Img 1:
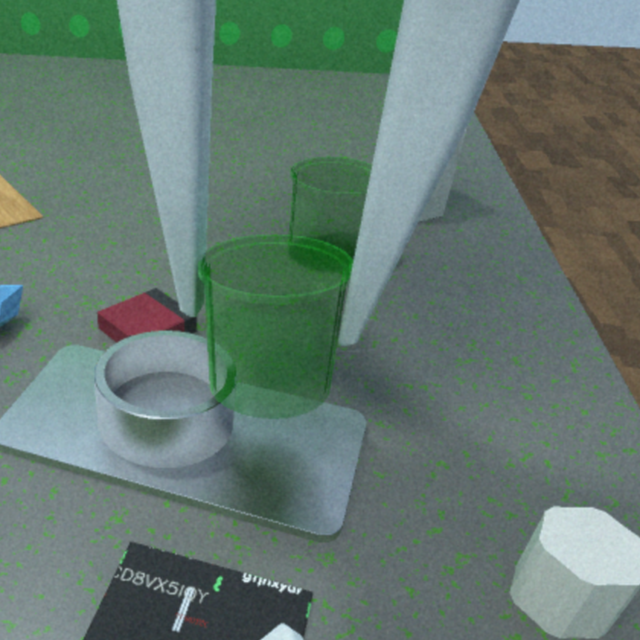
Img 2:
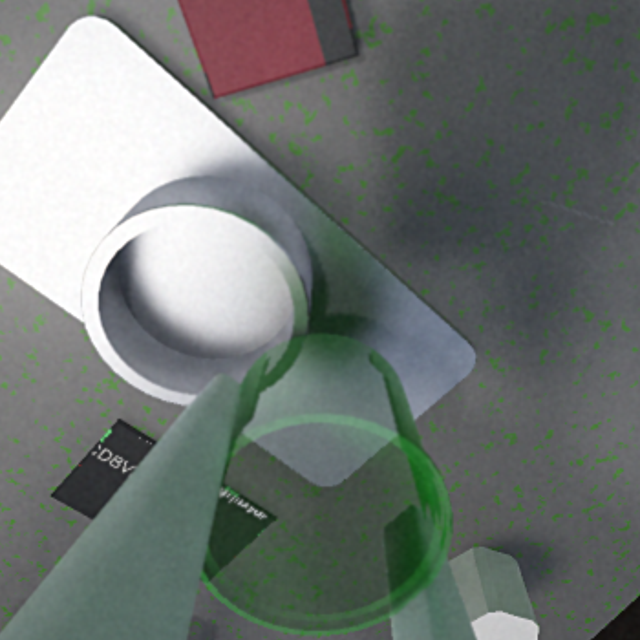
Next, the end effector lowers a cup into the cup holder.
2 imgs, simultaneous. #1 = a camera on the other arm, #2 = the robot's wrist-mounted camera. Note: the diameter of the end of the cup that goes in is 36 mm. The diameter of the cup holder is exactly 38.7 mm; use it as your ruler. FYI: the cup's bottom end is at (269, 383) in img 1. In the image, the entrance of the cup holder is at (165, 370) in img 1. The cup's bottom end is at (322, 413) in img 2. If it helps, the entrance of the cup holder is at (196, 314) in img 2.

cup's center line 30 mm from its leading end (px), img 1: (273, 292)
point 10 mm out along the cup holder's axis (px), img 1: (165, 344)
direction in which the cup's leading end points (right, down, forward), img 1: [0.03, 0.83, 0.56]
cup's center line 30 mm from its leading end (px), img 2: (320, 498)
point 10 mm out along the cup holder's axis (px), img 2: (186, 337)
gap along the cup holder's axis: 3.5 mm
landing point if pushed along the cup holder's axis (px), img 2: (322, 403)
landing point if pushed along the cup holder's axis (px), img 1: (268, 392)
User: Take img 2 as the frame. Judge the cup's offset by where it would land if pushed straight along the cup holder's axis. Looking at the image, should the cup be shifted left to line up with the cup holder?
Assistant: Yes
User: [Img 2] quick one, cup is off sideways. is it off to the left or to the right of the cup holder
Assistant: to the right
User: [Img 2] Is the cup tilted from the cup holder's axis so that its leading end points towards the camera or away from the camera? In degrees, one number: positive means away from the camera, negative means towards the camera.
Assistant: 6
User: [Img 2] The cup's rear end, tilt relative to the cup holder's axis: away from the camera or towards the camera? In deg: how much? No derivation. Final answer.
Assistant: towards, 6°
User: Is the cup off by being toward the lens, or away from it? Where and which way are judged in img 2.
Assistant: Away from the lens, 16.4 mm.
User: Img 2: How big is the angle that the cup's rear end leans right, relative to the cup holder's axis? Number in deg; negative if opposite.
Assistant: -1
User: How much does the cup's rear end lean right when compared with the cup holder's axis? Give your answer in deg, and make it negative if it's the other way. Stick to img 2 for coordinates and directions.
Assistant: -1
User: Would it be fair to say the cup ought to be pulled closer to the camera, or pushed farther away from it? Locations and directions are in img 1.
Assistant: pushed
